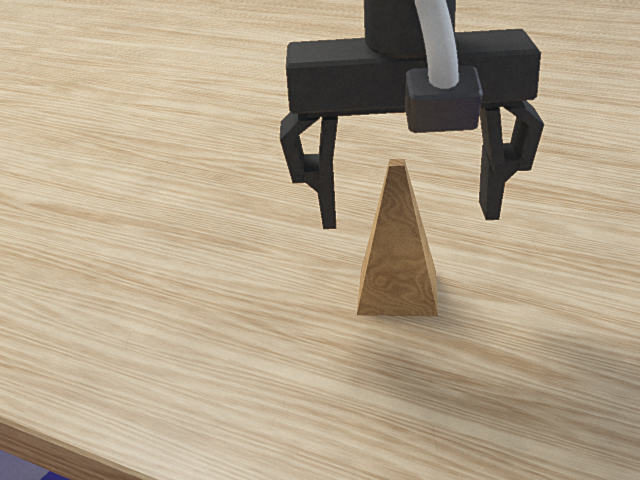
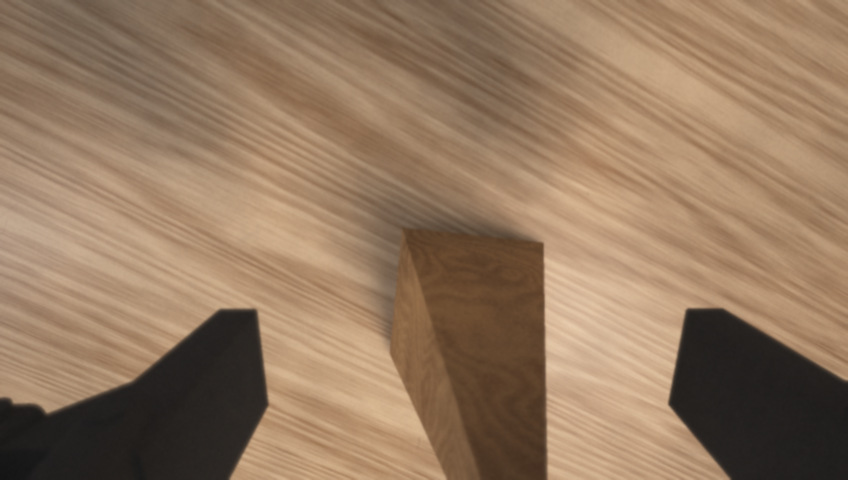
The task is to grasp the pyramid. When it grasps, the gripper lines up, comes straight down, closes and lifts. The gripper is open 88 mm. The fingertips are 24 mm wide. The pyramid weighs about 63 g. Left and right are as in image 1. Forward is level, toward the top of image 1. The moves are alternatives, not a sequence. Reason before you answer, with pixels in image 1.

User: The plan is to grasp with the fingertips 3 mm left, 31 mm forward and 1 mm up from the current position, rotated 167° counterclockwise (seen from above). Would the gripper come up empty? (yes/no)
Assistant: Open fingertips: (331, 186) and (469, 193)
Their height above the table: 71 mm
Way in: clear.
The fingers overlap it by 26 mm from their tips.
Width at the pads: 20 mm
Once gripped, the pads press on it about 15° from head-on.
Weight: about 63 g
Center of mass: (397, 255), 6 mm horizontally from the middle of where it's gripped
The pads can hold that.
Answer: no

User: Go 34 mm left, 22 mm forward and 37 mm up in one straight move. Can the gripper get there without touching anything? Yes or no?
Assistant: Path of the gripper's tip: (408, 214) to (349, 146)
Height above the table: 70 mm to 107 mm
Nothing is in the way.
Answer: Yes

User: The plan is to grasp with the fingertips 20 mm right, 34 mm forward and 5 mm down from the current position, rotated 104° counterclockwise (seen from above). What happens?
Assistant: Open fingertips: (411, 164) and (463, 225)
Their height above the table: 65 mm
Way in: clear.
Between the pads: nothing. They close 3 mm to the side of it.
Answer: The fingers miss it, and close on air.

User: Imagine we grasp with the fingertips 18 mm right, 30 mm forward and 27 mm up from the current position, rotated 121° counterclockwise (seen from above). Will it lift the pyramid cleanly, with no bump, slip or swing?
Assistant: Open fingertips: (391, 128) and (481, 177)
Their height above the table: 97 mm
Way in: clear.
Between the pads: nothing. They close 27 mm short of it.
Answer: No.

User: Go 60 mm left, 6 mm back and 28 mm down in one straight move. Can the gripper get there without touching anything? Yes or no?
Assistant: Path of the gripper's tip: (408, 214) to (312, 263)
Height above the table: 70 mm to 42 mm
After 41 mm, a finger hits the pyramid at (419, 231).
Answer: No
